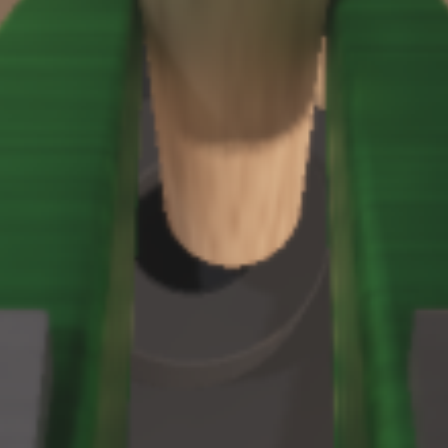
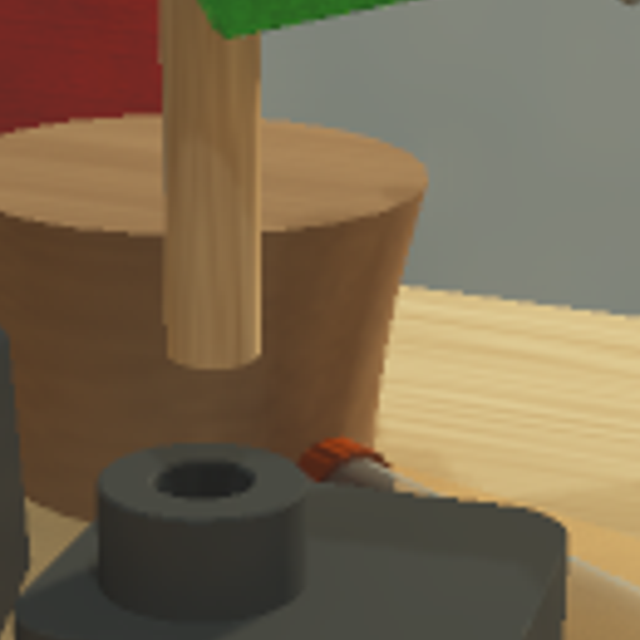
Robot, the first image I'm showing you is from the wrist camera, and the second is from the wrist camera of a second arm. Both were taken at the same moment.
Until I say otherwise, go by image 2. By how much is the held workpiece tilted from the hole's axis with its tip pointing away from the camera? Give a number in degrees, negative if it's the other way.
+5
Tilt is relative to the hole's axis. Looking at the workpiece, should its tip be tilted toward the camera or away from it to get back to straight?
toward
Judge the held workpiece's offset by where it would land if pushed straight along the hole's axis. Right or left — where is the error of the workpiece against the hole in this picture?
Right
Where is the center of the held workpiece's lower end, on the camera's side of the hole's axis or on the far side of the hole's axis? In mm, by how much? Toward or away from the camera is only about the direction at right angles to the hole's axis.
Far side, 2.3 mm
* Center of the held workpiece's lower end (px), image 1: (232,199)
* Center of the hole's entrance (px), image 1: (191,223)
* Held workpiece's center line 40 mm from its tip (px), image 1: (234,20)
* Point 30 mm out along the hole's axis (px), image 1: (223,123)
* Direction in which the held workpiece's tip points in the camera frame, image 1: [-0.06, 0.34, 0.94]
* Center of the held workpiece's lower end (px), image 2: (213,350)
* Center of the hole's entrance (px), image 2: (202,478)
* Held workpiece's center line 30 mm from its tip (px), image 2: (211,92)
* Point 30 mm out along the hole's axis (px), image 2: (201,223)
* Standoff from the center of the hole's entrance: 14.7 mm
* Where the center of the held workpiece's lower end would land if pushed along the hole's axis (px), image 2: (214,471)
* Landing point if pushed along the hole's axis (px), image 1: (216,242)
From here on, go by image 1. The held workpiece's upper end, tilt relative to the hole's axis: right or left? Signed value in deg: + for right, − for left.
-5
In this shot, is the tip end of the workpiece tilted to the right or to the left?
It's tilted to the right.
